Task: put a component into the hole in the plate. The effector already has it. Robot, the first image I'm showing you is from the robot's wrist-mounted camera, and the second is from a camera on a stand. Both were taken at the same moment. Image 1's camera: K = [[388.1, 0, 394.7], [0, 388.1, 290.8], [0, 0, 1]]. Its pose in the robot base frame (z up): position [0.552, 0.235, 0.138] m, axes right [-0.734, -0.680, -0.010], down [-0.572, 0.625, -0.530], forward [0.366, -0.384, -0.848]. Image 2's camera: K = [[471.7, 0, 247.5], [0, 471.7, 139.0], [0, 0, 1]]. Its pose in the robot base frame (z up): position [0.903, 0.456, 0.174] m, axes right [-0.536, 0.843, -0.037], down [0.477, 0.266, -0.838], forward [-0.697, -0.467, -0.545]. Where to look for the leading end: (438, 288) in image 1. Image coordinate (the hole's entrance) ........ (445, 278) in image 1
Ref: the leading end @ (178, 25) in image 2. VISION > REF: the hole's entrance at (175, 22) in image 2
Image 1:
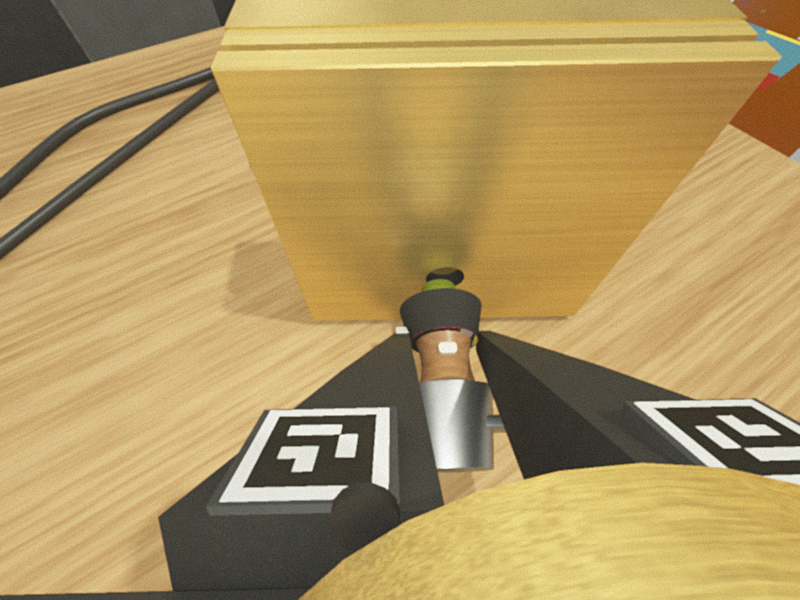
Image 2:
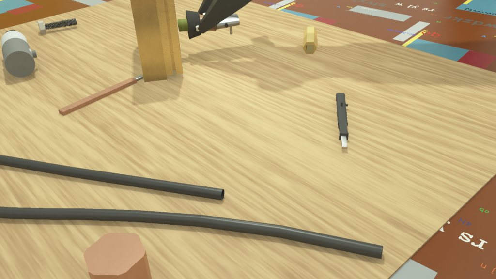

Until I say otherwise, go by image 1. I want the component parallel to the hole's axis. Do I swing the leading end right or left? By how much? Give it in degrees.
0 deg
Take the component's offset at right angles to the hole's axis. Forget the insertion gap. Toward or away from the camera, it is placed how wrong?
Too far away from the camera
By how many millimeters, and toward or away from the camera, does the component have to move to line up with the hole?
1.9 mm toward the camera.
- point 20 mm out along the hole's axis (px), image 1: (450, 333)
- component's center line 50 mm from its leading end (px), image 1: (453, 449)
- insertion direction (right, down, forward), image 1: [-0.02, -0.85, 0.53]
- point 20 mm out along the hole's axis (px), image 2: (197, 20)
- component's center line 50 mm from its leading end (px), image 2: (232, 19)
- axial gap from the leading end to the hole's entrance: 2.4 mm
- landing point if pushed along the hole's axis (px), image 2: (175, 26)
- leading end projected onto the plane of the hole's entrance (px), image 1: (437, 282)
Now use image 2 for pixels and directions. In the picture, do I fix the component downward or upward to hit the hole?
Fix it upward in the picture.
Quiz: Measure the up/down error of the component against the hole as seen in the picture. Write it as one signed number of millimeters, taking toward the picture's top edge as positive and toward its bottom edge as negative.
-2.8 mm
